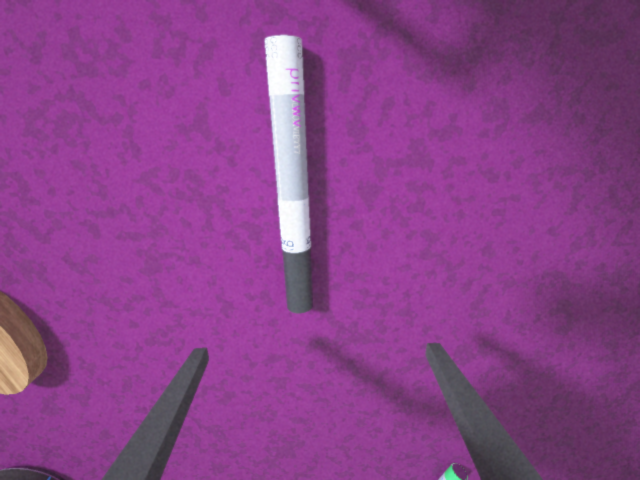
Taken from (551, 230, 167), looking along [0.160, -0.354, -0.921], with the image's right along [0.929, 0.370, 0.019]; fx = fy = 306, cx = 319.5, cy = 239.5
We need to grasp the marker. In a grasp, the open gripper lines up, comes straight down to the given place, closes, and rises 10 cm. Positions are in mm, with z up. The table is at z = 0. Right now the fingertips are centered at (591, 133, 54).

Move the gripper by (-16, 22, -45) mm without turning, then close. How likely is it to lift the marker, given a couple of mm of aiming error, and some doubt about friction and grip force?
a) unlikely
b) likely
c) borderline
c

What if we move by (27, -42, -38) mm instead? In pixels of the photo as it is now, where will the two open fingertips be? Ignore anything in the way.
(252, 369) and (410, 365)

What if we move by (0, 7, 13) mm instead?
(202, 363) and (444, 358)

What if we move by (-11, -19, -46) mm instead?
(206, 317) and (371, 313)

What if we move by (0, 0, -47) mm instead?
(232, 296) and (400, 293)
